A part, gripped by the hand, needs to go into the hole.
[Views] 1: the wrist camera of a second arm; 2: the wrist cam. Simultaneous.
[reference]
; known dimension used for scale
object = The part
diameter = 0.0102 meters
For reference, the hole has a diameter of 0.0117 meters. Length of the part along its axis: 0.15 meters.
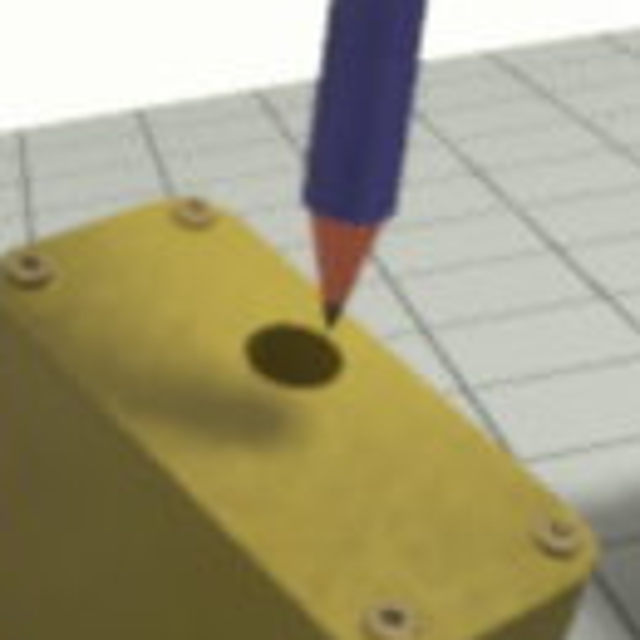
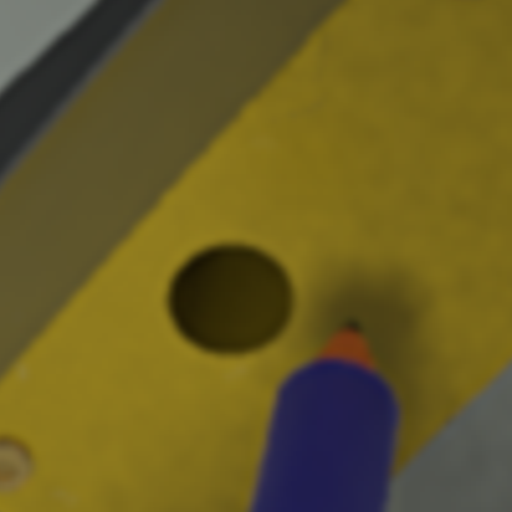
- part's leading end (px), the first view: [329, 327]
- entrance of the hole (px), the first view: [294, 355]
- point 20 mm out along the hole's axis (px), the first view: [324, 216]
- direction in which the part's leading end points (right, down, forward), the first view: [-0.13, 0.88, 0.46]
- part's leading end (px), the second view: [352, 325]
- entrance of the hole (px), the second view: [230, 300]
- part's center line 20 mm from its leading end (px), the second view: [330, 446]
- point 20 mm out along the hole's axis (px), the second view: [240, 398]
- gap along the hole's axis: 13 mm
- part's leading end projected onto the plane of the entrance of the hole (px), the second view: [340, 265]
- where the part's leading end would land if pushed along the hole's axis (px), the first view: [309, 417]

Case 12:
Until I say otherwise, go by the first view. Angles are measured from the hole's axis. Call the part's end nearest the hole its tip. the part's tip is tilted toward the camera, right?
yes

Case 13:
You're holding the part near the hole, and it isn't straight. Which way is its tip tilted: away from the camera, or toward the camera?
toward

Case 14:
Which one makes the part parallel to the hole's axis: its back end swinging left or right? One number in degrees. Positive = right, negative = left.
4

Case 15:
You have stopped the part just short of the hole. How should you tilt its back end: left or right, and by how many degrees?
Right, 4°

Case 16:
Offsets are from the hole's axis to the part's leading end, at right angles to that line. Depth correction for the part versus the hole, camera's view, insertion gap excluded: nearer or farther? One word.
farther

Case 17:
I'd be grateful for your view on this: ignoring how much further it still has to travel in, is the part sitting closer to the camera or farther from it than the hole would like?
closer

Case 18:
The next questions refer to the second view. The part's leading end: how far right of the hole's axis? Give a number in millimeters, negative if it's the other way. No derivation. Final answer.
10

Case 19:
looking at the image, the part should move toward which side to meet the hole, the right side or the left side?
the left side
